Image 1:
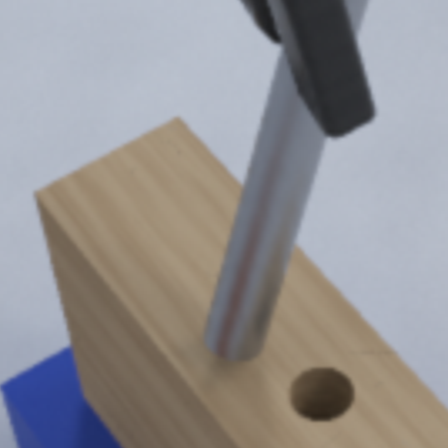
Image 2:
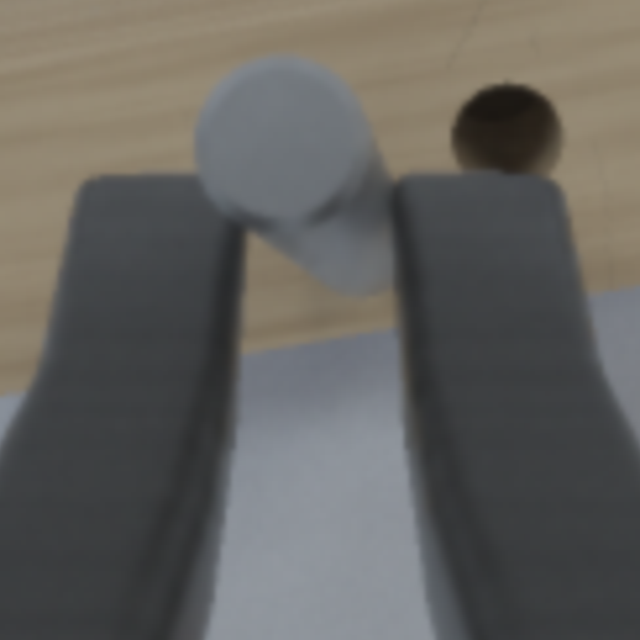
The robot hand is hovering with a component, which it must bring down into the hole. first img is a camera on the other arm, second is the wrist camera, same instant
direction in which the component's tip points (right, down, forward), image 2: [0.06, 0.18, 0.98]
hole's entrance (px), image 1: [321, 394]
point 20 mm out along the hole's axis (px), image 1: [312, 268]
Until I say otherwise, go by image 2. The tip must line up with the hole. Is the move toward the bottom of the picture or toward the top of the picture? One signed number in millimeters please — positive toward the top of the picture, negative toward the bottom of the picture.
5.9
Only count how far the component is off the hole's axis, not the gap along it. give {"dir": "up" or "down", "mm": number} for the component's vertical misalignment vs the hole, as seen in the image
{"dir": "down", "mm": 5.9}
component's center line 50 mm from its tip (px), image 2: [300, 167]
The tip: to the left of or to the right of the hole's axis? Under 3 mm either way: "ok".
left
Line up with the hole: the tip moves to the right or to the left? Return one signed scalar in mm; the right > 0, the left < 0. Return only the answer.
8.6
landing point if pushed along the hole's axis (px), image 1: [233, 352]
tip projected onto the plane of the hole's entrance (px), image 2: [360, 235]
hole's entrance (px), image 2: [507, 138]
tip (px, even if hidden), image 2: [360, 243]
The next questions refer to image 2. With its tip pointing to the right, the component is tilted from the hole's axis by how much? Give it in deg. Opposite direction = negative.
2
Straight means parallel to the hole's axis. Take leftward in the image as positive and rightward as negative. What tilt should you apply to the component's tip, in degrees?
2°
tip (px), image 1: [232, 342]
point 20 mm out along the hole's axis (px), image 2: [526, 228]
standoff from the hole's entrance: 1.6 mm
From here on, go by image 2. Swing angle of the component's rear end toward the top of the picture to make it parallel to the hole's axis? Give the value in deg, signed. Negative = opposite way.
-19
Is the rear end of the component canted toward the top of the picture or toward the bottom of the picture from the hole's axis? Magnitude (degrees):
up, 19 deg
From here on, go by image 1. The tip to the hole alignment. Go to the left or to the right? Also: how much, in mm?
right, 8.3 mm
